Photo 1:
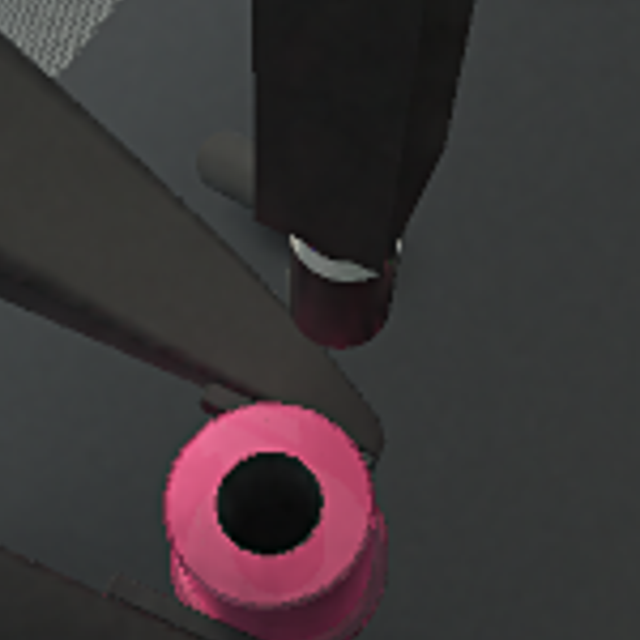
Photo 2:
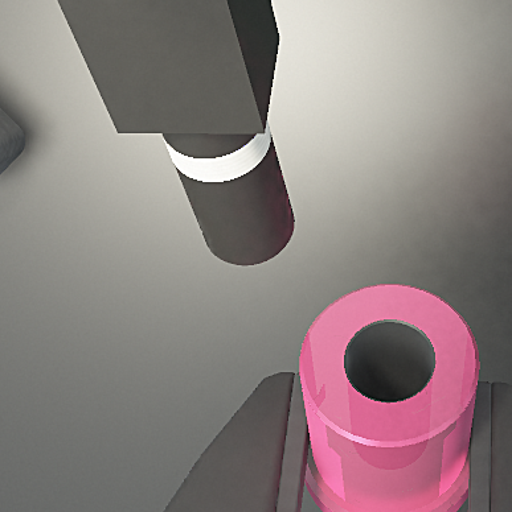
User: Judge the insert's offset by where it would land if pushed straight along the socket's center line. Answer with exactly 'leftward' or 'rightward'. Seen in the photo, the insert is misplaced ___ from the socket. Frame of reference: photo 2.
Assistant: leftward

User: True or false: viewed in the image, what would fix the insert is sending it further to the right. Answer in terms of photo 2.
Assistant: True

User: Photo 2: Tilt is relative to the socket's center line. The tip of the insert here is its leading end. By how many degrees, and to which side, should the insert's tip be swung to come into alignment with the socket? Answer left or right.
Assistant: 4.5 degrees, left

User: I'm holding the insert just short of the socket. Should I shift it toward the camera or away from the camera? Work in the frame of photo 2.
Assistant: I should shift it toward the camera.

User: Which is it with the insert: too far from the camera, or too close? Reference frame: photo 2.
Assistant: Too far from the camera, 3.4 mm.

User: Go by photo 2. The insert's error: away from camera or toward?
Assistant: Away from the camera.

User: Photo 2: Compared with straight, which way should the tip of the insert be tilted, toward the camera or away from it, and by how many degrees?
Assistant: Away from the camera, 1.9°
